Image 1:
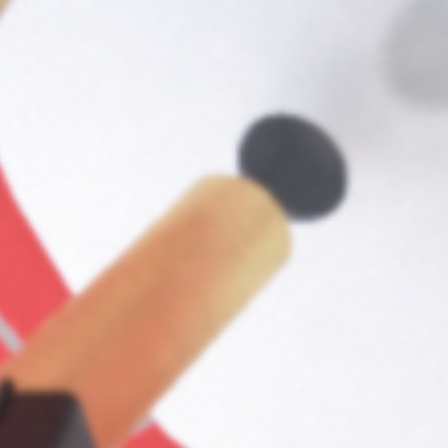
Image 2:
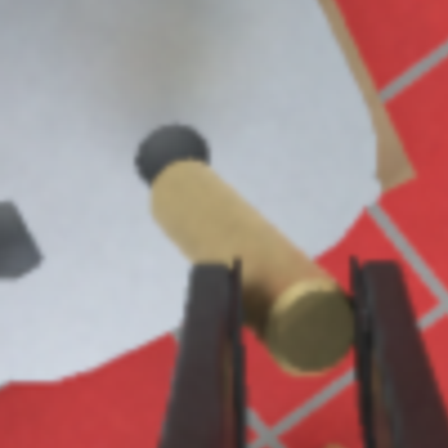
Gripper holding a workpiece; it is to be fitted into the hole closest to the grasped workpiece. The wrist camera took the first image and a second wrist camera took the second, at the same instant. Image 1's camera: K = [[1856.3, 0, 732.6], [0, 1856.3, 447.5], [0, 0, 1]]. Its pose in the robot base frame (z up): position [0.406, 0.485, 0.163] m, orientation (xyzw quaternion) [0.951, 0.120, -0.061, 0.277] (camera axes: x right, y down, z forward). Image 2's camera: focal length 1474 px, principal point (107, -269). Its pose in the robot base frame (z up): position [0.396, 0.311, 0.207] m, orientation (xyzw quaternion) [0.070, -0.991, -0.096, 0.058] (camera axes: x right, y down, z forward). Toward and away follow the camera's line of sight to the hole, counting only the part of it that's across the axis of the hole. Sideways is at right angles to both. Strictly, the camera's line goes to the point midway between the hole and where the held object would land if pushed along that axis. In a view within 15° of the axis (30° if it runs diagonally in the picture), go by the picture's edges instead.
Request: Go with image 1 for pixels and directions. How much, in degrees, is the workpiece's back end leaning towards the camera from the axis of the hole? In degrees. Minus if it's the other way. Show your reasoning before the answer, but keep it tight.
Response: Tip at (245, 219)
20 mm back along its center line: (110, 356)
If it were straight, that would be at (140, 325)
The difference has a component of 48.5 px further from the camera
At about 10.02 px/mm, that's 48.5 / 10.02 = 4.8 mm
Its back end leans asin(4.8 / 20) = 14° that way, so its tip points nearer to the camera
Answer: -14
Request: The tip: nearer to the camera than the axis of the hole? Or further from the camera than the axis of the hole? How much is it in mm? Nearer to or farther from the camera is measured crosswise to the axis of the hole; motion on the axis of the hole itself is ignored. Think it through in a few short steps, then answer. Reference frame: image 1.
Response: Image 1: tip at (245, 219), hole at (292, 169)
Image 2: tip at (184, 197), hole at (173, 159)
Let g be the gap along the axis, d the offset away from image 1's camera, and s the offset to the right in image 1
s ≈ 0.1 mm
In image 1 it looks 5.9 mm out along the axis: 0.54 g + 0.84 d = 5.9
In image 2 it looks 5.0 mm out along the axis: 0.48 g - 0.45 d - 0.75 s = 5.0
Solving: g = 10.7 mm, d = 0.1 mm
Answer: further, 0.1 mm
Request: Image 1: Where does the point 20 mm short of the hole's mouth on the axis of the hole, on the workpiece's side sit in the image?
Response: (198, 263)
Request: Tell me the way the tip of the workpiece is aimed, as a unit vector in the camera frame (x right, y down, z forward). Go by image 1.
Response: [0.35, -0.63, 0.70]
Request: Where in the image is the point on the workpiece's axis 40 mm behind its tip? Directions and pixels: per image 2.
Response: (299, 314)
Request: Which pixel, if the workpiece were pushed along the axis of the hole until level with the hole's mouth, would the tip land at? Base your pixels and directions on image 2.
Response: (173, 158)
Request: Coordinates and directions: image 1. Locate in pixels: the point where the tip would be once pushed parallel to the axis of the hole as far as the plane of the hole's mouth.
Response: (292, 170)
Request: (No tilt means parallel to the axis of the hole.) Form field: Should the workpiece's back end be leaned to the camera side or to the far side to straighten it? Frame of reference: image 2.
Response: The back end should be leaned 7° to the far side.
